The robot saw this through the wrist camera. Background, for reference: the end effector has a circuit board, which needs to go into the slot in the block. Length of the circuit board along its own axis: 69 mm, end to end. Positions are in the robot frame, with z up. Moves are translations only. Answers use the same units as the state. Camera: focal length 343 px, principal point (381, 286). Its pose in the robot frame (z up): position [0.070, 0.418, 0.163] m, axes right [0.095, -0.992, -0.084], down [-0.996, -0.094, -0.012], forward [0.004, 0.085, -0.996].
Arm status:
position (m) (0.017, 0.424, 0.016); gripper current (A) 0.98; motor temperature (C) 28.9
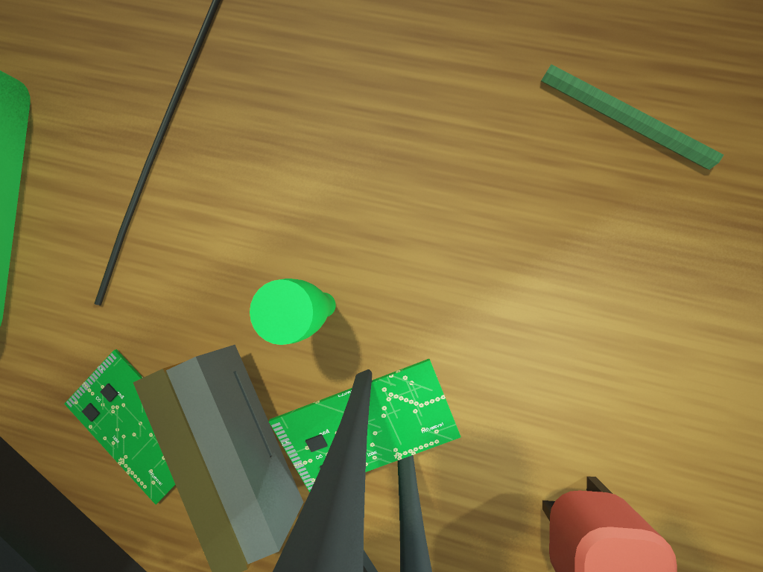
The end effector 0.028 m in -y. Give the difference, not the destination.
(0.000, -0.028, 0.000)
